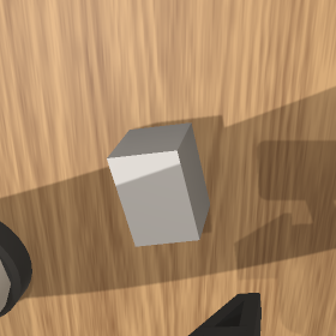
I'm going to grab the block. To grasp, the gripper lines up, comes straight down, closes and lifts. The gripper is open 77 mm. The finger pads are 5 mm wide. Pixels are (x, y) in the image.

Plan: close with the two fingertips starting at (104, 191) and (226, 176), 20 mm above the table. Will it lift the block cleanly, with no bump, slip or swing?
Yes
